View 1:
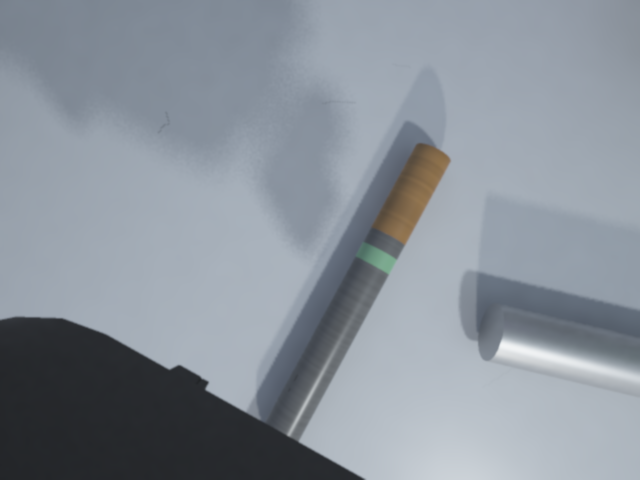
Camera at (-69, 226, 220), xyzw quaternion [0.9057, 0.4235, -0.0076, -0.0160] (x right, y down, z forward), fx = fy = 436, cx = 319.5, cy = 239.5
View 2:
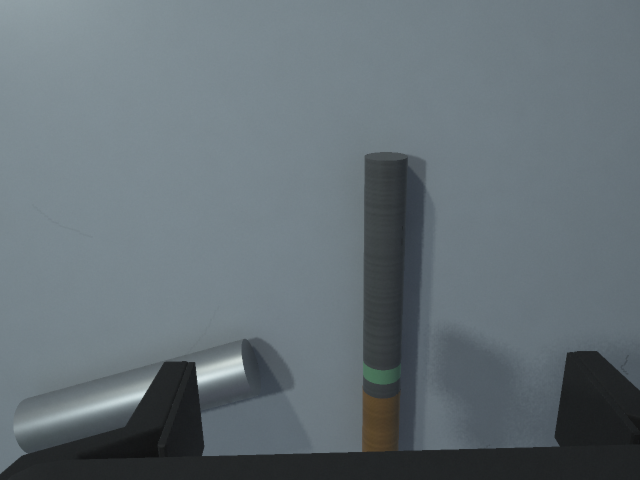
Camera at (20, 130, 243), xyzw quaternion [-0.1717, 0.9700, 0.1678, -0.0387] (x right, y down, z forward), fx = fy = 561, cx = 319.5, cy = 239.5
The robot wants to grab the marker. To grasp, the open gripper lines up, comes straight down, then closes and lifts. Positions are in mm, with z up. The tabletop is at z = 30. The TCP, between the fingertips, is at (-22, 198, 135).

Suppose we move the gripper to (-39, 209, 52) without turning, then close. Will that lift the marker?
No

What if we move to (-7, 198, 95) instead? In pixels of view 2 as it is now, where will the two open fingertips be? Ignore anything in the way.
(174, 305) and (455, 298)

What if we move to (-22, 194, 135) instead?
(205, 389) and (568, 380)
